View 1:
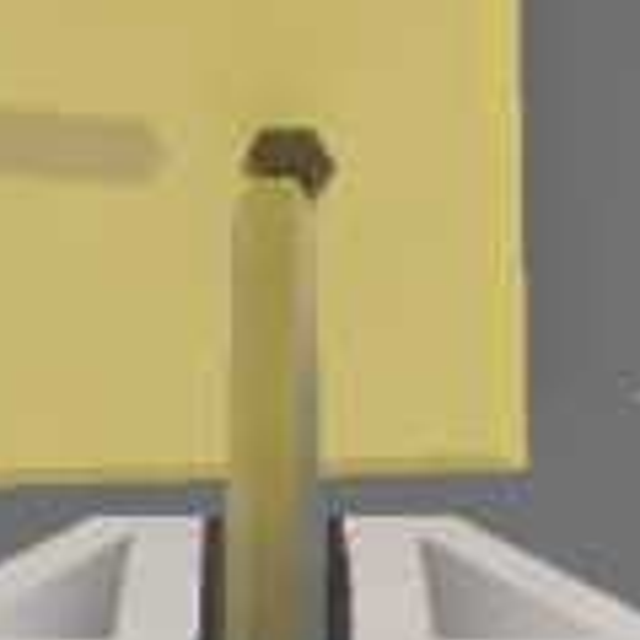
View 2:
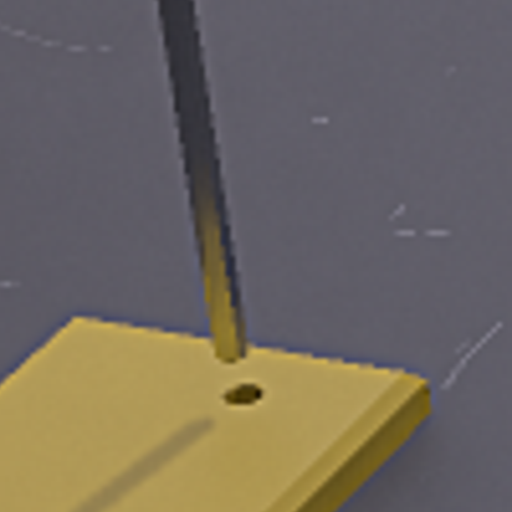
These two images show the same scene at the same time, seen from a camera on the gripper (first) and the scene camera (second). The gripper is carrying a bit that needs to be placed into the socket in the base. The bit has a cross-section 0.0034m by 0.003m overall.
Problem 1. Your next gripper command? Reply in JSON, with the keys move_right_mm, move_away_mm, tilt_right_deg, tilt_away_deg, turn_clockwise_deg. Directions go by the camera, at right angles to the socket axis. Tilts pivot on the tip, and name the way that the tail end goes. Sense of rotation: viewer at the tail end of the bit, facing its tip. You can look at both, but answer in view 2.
{"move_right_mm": 0.5, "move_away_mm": 0.2, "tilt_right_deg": 0, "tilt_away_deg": 0, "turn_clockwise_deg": -2}
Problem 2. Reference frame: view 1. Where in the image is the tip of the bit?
[274, 207]
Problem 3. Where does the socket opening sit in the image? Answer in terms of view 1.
[285, 169]
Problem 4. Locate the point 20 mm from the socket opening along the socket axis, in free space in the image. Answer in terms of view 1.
[286, 367]
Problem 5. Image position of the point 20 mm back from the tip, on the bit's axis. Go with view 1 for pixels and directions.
[274, 414]
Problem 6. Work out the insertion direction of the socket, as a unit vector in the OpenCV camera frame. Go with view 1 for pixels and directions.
[0.00, -0.42, 0.91]
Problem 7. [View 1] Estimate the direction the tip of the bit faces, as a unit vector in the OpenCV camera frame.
[0.00, -0.42, 0.91]
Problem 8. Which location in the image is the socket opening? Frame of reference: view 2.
[243, 394]
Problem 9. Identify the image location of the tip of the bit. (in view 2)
[232, 356]
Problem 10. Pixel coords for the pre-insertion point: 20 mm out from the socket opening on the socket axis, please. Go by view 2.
[215, 220]
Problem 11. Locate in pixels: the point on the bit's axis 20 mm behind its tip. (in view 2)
[204, 180]
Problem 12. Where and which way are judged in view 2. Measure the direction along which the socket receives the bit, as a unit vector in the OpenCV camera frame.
[0.05, 0.89, 0.44]
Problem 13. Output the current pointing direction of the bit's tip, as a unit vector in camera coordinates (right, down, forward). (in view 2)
[0.05, 0.89, 0.44]
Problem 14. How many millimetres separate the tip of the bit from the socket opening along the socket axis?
4.7 mm
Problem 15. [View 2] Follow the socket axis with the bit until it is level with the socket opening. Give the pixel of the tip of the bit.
[239, 396]
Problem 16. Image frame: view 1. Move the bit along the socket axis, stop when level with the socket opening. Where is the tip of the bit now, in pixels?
[274, 164]
